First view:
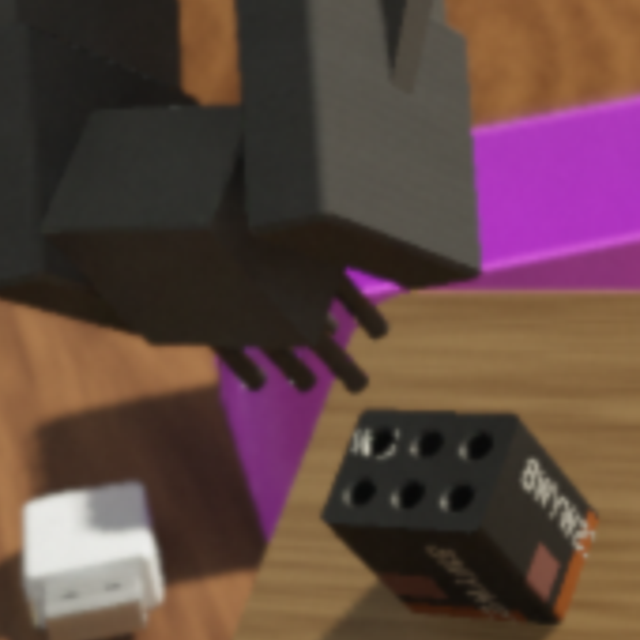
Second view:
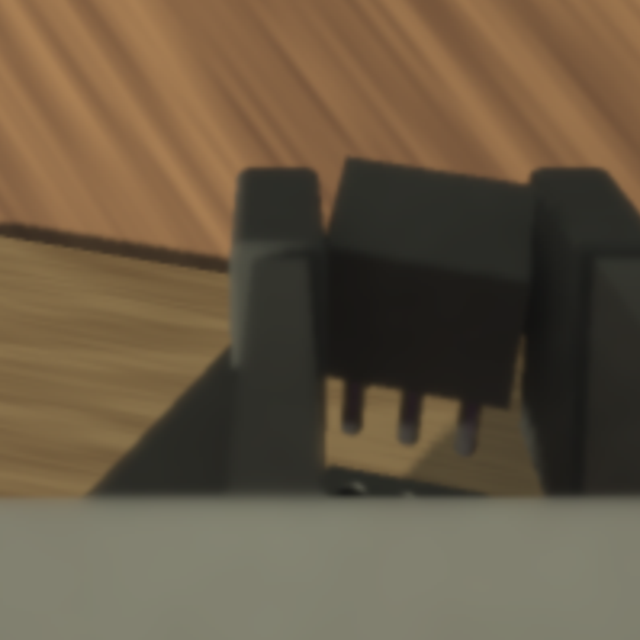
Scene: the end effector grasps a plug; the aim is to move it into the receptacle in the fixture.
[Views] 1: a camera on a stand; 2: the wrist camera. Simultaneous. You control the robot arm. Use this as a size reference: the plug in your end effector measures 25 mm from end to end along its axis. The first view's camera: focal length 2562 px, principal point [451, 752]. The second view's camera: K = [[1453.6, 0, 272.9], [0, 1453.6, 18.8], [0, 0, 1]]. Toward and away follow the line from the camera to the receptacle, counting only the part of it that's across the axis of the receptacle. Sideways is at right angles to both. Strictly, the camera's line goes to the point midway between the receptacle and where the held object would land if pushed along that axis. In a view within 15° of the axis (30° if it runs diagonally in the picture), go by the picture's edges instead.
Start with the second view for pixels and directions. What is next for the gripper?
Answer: It's lined up and straight, so push it straight in.
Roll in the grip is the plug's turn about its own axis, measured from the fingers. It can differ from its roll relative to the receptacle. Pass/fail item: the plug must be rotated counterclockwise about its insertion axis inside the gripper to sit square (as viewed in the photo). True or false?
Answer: True
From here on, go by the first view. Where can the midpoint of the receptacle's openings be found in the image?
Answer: [418, 468]
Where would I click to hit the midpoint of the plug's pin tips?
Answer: [317, 355]
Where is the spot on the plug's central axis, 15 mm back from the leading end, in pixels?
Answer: [218, 245]
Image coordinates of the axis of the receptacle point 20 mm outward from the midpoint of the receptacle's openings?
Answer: [300, 336]
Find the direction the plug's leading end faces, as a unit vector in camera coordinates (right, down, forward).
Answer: [0.46, 0.44, 0.77]
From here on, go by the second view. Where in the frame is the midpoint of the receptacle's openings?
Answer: [399, 528]
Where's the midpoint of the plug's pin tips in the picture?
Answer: [411, 414]
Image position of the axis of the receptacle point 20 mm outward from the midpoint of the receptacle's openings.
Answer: [413, 393]
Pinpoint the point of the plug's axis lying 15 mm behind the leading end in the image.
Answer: [424, 299]
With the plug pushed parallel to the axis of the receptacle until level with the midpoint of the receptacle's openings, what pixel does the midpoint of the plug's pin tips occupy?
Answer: [399, 528]
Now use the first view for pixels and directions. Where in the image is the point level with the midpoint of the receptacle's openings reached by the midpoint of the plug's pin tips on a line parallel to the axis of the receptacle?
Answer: [418, 468]
